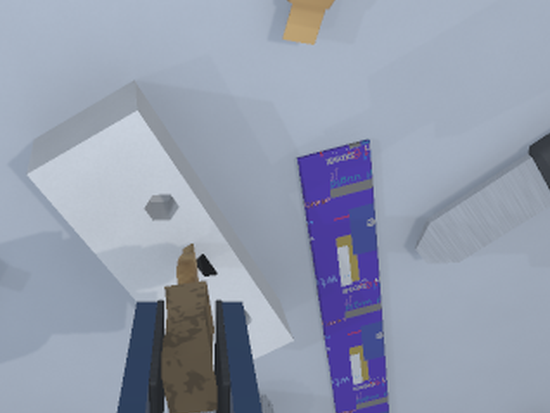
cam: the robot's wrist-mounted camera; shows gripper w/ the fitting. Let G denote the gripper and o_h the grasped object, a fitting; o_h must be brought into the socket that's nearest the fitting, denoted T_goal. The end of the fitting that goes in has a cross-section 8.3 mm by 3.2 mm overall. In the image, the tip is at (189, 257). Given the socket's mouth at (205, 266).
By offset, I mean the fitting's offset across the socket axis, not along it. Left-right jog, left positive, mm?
-3.5 mm
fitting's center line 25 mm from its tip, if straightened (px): (202, 324)
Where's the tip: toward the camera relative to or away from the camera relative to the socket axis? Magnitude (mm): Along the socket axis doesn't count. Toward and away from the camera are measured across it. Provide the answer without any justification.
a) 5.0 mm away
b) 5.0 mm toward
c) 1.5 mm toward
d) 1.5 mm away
b
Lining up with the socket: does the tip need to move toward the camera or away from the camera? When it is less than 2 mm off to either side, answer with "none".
away
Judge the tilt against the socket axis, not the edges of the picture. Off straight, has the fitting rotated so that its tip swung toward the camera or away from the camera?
Away from the camera
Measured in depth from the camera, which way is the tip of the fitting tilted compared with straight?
Away from the camera
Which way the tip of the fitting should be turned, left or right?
It should be turned to the left.
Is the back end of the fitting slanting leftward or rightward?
It slants leftward.
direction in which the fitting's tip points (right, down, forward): [0.00, -0.32, 0.95]
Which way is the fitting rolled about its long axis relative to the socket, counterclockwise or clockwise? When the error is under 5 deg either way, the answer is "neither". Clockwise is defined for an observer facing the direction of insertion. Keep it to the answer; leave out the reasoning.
clockwise
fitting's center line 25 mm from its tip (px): (189, 301)
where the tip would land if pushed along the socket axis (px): (189, 255)
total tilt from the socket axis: 16 deg
